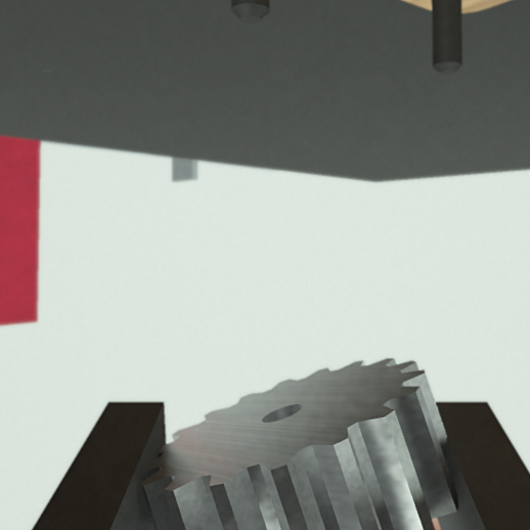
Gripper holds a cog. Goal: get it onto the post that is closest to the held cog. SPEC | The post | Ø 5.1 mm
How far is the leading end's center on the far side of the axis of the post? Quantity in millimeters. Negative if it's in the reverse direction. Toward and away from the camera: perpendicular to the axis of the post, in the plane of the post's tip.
-0.5
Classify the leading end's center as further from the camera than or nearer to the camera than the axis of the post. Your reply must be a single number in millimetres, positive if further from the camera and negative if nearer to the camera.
-0.5
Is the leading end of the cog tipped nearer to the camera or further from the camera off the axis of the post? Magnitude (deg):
1° further
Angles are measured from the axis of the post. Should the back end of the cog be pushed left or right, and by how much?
Left, 19°
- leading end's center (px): [282, 413]
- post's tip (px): [250, 19]
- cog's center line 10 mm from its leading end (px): [307, 489]
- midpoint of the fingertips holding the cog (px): [297, 439]
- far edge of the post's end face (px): [250, 23]
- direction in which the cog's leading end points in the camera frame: [-0.32, -0.95, 0.04]
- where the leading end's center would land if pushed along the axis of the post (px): [282, 18]
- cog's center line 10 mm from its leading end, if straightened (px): [282, 494]
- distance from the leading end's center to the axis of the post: 4.2 mm
